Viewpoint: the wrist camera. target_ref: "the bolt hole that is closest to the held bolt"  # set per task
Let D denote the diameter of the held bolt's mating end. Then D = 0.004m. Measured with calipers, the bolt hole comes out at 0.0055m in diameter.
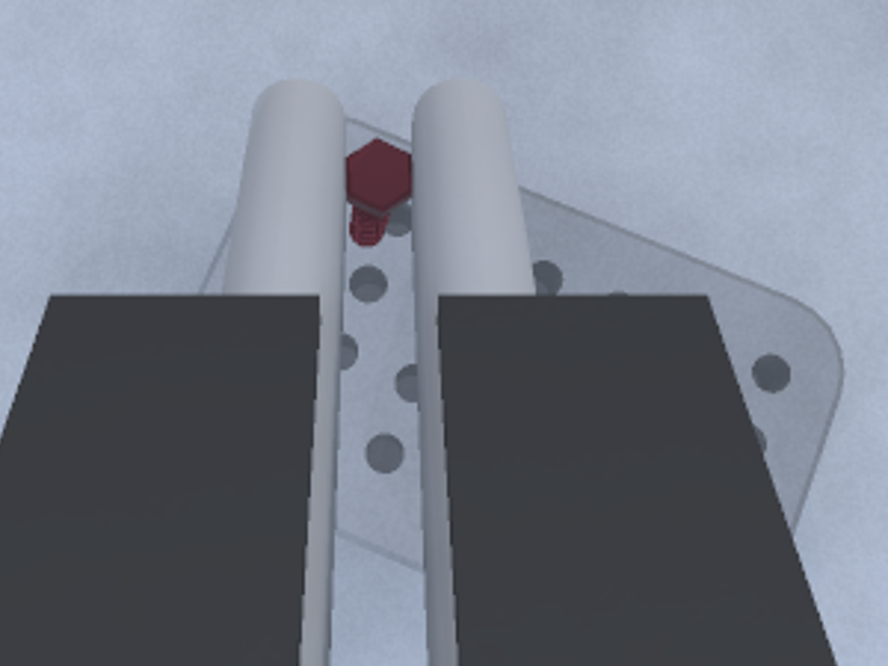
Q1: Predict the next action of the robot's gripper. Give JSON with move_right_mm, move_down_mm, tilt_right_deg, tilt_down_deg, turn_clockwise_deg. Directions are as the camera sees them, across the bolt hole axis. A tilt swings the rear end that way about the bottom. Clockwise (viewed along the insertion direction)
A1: {"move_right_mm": -0.2, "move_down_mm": -1.6, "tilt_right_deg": -3, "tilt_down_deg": 0, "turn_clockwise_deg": 0}
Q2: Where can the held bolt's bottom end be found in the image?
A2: (366, 230)
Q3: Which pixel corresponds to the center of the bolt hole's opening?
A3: (368, 284)
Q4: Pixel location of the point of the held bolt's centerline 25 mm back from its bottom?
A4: (379, 175)
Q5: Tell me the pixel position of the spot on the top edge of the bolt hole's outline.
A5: (368, 265)
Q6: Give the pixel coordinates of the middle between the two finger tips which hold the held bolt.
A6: (378, 165)
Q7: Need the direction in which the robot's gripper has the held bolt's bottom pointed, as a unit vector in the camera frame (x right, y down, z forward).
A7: [-0.06, 0.24, 0.97]
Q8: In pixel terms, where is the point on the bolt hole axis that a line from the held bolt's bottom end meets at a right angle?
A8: (365, 216)
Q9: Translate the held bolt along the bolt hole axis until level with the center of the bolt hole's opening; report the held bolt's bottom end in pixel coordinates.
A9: (369, 295)
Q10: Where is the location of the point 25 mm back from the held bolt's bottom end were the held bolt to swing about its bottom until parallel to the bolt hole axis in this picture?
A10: (364, 175)
